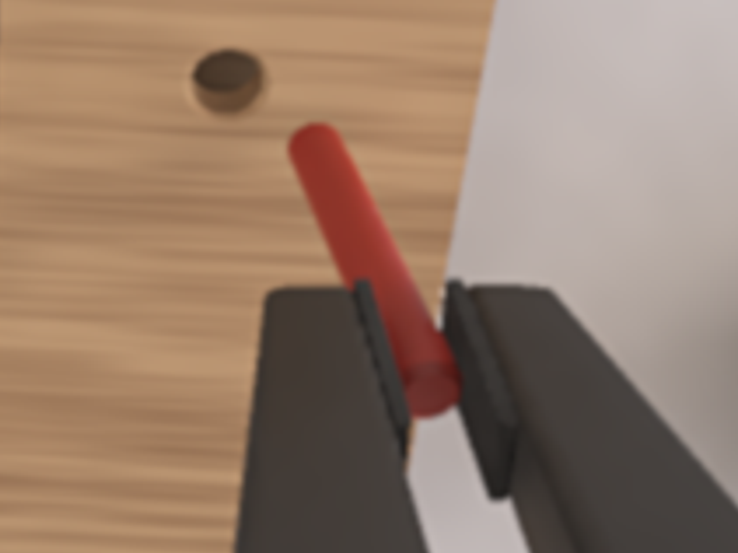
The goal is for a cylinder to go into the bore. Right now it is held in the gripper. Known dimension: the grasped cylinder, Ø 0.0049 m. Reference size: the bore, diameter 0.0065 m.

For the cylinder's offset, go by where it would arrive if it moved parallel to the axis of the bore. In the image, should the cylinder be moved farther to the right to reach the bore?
No

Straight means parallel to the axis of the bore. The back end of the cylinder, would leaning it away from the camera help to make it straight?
No

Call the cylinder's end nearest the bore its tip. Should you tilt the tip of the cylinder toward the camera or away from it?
away

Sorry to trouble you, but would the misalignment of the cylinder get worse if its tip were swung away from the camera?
No

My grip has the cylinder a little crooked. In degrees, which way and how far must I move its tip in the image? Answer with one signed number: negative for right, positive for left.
-5°

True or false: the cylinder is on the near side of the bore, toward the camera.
False

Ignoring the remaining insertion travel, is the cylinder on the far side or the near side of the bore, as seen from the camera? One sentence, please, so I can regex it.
It is on the far side.

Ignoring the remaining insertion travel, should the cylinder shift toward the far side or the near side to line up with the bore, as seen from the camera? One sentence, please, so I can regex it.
It should shift toward the near side.
